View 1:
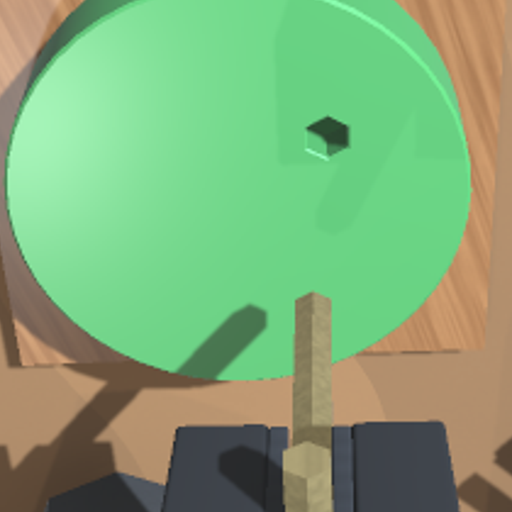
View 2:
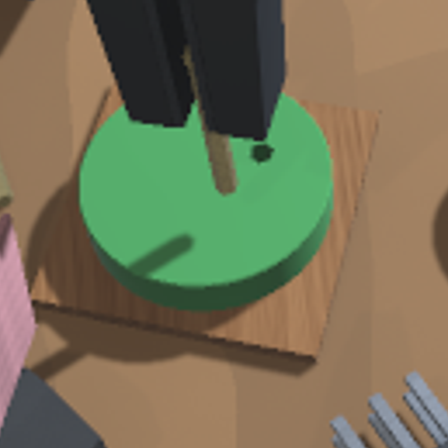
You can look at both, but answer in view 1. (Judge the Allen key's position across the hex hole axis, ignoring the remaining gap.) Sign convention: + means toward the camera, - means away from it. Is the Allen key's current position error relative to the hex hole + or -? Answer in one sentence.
The error is -.

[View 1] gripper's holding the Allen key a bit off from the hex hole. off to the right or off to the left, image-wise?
to the left

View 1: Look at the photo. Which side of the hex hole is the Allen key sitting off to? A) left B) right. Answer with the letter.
A

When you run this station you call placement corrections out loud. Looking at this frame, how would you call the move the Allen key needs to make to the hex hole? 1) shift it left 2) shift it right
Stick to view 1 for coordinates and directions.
2
